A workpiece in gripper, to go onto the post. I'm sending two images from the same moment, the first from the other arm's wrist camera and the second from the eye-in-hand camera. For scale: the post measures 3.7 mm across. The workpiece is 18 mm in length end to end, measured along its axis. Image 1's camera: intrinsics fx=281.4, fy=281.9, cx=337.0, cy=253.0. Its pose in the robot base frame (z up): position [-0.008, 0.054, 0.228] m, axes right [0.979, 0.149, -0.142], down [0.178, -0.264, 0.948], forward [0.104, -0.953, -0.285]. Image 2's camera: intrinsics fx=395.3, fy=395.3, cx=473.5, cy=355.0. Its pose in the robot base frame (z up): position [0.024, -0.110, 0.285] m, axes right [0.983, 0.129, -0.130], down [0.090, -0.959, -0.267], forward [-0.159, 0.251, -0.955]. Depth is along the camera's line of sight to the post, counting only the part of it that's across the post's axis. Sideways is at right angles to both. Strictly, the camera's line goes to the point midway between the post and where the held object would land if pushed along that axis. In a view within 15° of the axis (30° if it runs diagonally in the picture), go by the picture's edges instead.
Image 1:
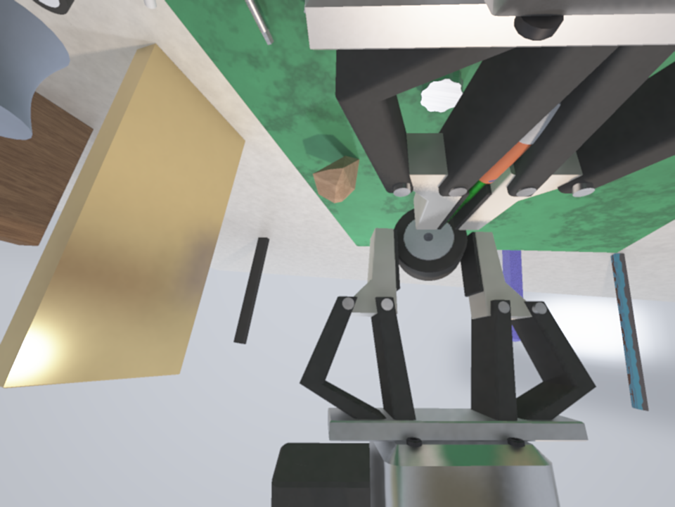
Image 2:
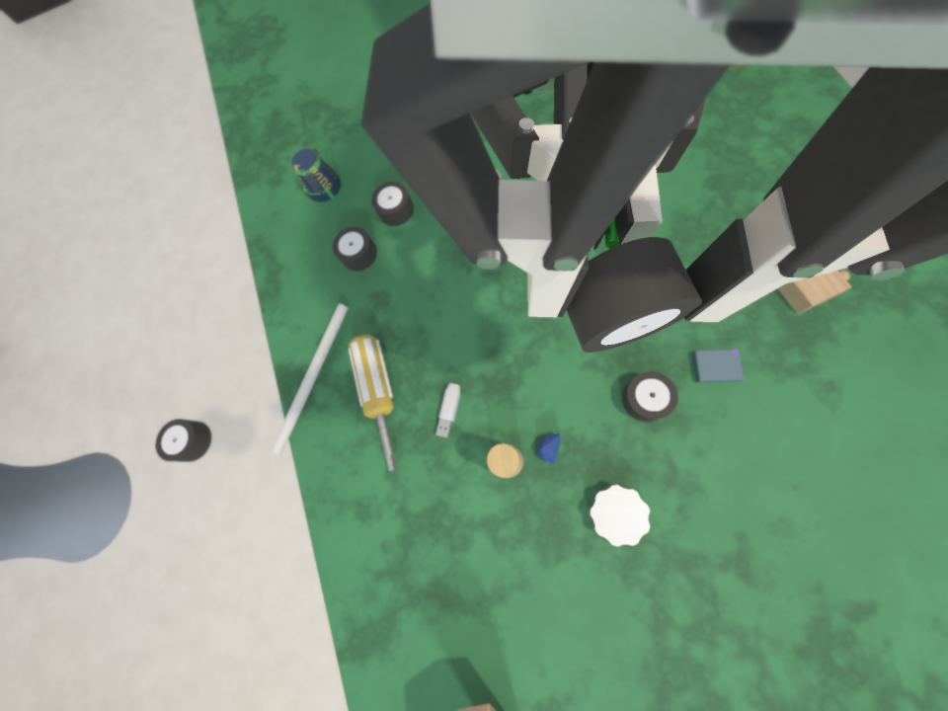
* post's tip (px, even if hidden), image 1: (438, 224)
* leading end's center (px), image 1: (428, 236)
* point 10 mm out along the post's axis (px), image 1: (429, 233)
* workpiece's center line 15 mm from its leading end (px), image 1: (427, 247)
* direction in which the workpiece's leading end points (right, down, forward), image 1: [-0.28, -0.30, -0.91]
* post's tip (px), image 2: (612, 247)
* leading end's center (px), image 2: (613, 270)
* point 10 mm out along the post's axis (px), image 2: (615, 278)
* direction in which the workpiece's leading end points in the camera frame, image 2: [-0.30, -0.91, 0.28]
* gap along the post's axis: 9 mm
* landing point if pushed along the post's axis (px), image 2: (610, 243)
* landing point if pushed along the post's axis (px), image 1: (436, 228)
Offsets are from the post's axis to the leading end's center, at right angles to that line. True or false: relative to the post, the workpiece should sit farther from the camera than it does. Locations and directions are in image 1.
True
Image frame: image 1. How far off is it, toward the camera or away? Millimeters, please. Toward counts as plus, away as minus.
+2 mm
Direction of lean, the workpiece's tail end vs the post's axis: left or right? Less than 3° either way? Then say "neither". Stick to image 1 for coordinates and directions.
right
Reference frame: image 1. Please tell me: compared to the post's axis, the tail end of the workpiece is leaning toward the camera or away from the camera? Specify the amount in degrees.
away, 14°
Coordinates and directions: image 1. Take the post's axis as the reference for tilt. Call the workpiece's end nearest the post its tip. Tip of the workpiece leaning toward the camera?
Yes
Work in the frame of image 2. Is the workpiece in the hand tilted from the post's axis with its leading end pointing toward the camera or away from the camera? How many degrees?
toward, 8°
